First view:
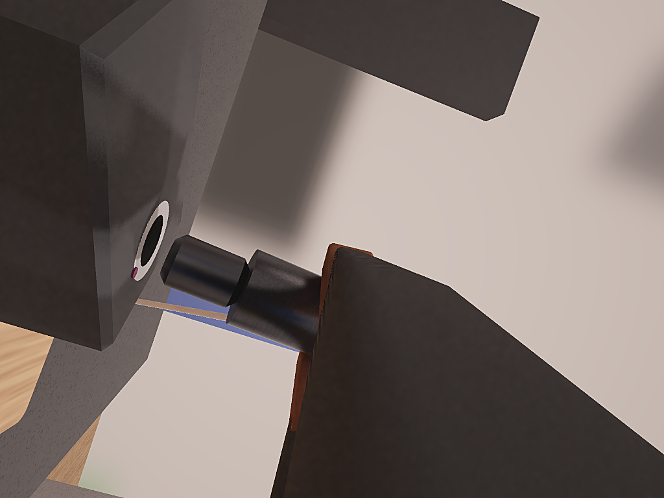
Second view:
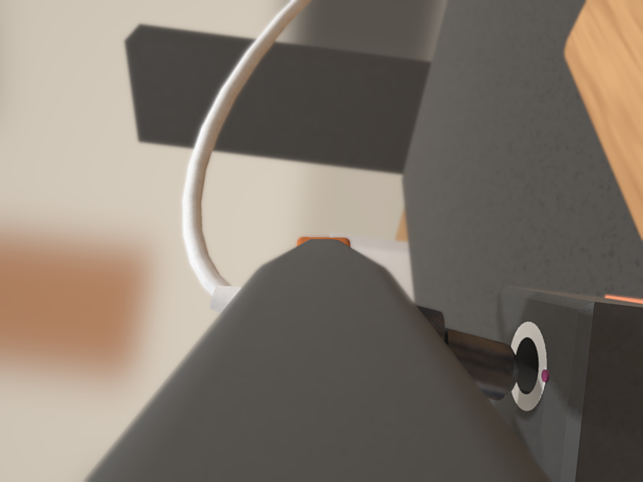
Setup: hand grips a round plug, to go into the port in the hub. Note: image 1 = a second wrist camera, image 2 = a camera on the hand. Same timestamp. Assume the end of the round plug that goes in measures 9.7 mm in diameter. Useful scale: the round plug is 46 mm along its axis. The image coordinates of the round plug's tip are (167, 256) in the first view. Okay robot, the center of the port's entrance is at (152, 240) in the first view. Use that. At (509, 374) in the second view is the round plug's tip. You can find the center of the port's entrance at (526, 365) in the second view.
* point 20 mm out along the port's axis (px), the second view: (414, 352)
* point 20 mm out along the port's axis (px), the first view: (257, 275)
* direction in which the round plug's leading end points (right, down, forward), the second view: [0.97, 0.25, 0.00]

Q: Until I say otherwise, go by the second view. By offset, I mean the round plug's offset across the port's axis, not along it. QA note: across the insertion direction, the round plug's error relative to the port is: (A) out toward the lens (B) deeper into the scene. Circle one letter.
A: A

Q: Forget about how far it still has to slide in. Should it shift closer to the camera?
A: No
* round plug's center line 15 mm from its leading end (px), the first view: (247, 287)
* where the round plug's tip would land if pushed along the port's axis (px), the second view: (533, 376)
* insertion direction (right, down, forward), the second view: [0.99, 0.12, 0.03]
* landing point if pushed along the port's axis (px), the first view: (144, 248)
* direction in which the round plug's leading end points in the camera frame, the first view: [-0.89, -0.39, -0.25]

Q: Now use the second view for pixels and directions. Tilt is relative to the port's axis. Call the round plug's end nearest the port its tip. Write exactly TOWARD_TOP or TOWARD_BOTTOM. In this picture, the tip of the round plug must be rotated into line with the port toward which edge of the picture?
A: TOWARD_TOP

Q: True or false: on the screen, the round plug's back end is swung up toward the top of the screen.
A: True

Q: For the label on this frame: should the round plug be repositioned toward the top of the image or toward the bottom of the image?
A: Top

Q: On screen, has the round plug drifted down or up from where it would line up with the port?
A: Down
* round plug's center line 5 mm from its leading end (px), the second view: (481, 366)

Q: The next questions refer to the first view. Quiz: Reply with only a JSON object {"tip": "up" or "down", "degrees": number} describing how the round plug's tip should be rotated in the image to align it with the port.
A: {"tip": "down", "degrees": 3.8}

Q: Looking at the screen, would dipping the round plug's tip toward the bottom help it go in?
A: Yes
